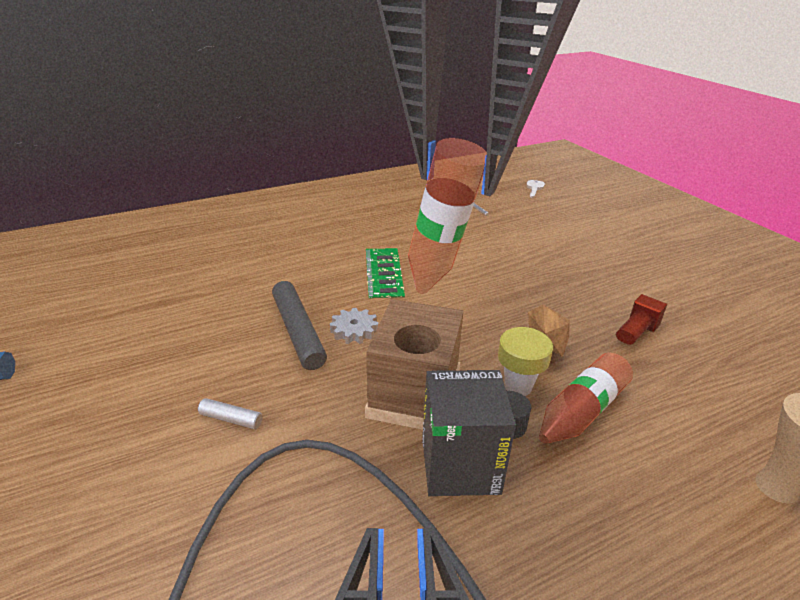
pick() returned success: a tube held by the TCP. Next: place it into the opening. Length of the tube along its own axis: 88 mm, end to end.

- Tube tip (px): [421, 290]
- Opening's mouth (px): [417, 339]
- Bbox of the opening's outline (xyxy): [393, 325, 440, 354]
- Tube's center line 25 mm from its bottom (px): [431, 256]
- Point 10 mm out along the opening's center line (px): [417, 325]
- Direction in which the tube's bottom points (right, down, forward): [-0.18, 0.72, 0.67]
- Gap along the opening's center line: 33.8 mm
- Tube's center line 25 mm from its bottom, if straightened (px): [423, 251]
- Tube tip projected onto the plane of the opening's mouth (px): [419, 336]
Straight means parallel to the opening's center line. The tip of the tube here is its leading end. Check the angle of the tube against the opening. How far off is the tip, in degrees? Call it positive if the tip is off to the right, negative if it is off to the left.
-10°
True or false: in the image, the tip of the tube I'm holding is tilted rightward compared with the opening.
False
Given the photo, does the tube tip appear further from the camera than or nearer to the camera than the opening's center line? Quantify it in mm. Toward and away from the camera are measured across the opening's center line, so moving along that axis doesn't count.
2.2 mm further
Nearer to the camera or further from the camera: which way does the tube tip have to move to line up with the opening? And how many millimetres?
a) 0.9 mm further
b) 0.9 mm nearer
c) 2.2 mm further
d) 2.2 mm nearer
d
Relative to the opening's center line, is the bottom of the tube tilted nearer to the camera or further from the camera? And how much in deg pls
8° further
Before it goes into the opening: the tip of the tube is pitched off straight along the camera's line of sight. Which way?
Away from the lens
